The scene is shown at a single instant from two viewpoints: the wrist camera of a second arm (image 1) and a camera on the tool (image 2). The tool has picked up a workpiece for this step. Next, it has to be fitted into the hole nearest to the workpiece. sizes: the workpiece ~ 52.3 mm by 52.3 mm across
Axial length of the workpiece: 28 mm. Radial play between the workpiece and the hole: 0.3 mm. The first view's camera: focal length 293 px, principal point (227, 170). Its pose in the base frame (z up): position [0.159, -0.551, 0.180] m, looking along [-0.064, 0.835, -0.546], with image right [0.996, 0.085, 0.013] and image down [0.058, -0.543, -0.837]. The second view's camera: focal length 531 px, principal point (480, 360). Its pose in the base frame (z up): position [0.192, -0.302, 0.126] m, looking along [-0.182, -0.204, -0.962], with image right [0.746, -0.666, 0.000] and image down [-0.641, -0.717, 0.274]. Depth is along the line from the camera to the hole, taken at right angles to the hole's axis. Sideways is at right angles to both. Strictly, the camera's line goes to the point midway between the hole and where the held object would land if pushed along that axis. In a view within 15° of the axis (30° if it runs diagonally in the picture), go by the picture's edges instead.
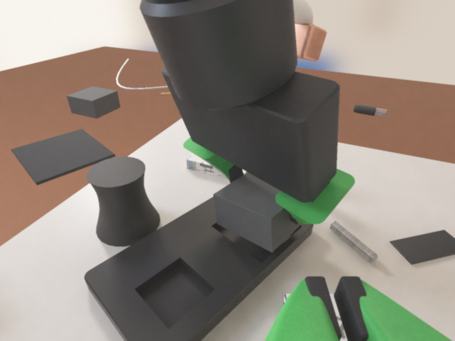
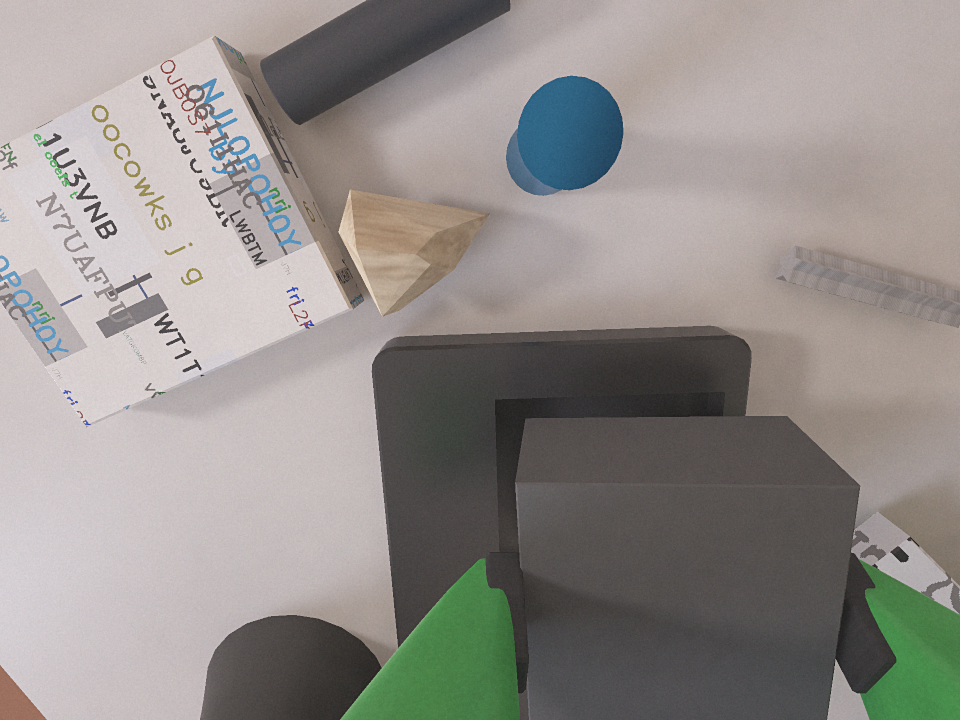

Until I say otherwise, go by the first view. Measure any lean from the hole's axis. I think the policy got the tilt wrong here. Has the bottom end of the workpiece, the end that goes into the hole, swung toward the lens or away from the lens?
toward

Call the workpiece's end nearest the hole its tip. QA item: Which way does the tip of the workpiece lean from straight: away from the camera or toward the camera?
The tip leans 4° toward the camera.

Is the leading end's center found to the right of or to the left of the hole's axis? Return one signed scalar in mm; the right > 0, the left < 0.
+5.4

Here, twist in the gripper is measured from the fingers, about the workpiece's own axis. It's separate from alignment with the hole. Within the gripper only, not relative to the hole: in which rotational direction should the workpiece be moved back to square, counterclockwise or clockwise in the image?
Clockwise

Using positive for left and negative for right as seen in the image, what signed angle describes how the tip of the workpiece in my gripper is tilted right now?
-7°

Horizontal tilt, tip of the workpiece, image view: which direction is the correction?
Left

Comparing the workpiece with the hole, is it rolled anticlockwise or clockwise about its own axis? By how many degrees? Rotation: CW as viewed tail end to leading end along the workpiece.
2 degrees anticlockwise

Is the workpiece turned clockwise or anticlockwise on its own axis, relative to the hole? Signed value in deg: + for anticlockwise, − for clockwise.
+2

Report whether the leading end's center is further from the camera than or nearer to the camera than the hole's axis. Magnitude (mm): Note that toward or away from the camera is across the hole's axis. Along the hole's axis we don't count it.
4.1 mm nearer

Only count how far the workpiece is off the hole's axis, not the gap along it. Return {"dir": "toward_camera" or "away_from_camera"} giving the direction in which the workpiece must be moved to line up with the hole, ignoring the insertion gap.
{"dir": "away_from_camera"}
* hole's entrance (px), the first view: (256, 226)
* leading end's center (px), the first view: (264, 219)
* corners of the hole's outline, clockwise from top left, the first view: (211, 225), (253, 197), (302, 226), (261, 263)
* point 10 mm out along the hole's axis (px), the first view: (257, 217)
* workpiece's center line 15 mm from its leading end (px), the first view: (263, 203)
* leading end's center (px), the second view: (648, 525)
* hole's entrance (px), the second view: (606, 498)
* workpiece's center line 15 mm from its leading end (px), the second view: (660, 570)
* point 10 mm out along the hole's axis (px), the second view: (616, 521)
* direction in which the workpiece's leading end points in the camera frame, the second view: [0.14, -0.28, 0.95]
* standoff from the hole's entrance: 11.8 mm
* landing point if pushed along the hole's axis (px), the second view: (634, 498)
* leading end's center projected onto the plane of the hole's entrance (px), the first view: (262, 230)

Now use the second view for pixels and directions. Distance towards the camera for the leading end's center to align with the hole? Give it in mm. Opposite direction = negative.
+3.0

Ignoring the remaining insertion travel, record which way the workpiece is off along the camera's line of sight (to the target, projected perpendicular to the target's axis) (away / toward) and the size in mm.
Away, 3.0 mm
